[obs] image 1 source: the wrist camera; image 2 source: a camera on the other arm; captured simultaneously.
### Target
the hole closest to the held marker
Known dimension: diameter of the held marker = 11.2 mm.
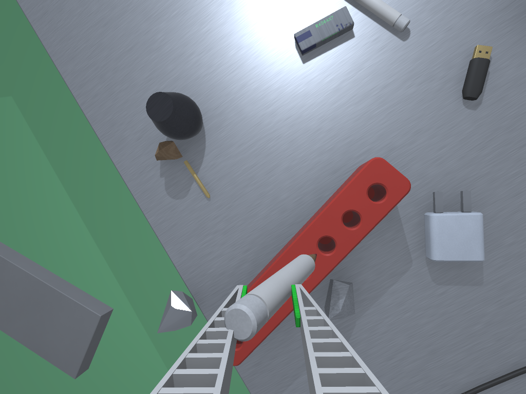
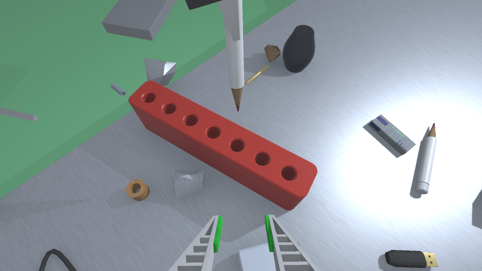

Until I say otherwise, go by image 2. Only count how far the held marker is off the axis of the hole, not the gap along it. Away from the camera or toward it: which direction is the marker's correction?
Toward the camera.
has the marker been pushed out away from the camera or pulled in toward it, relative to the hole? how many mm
pushed out away from the camera, 9 mm
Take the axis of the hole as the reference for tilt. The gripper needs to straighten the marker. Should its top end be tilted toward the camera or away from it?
toward
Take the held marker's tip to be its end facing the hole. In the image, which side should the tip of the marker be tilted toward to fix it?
Left
